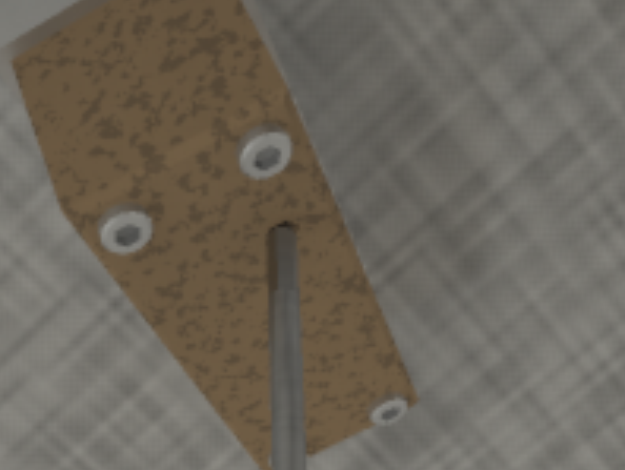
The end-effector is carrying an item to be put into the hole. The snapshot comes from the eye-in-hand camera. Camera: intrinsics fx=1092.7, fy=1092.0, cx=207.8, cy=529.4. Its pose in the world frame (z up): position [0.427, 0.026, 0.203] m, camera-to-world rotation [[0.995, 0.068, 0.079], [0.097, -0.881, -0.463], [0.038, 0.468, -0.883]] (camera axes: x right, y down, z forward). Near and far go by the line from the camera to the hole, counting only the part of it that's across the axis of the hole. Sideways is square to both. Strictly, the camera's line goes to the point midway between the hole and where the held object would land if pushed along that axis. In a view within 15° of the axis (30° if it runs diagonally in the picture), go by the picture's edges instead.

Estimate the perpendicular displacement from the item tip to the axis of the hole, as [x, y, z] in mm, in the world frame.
[1.0, -1.3, -1.1]

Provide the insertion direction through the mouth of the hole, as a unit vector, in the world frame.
[-0.31, 0.47, -0.82]

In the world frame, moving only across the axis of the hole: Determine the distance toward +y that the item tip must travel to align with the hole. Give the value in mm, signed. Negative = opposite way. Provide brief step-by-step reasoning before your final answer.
Move to the right ≈ 0.1 mm, along [0.84, 0.54, -0.01]
Move away from the viewer ≈ 2.0 mm, along [0.44, -0.70, -0.57]
y: 0.1 × 0.54 + 2.0 × -0.7 = -1.3 mm
Answer: -1.3

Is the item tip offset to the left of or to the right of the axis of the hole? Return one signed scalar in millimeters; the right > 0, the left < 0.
-0.1

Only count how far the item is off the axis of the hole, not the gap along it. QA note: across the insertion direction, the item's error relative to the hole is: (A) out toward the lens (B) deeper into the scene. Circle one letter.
A

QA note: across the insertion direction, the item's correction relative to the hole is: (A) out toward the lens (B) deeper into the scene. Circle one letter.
B

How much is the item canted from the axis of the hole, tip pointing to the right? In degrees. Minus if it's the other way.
18

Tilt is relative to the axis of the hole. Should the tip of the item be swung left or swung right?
It should be swung left.
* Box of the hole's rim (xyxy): [266, 222, 298, 248]
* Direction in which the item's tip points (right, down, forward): [0.00, -0.91, 0.41]
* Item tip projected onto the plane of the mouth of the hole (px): (277, 226)
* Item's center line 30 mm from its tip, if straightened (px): (366, 414)
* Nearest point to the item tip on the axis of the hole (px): (286, 244)
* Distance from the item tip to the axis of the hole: 2.0 mm
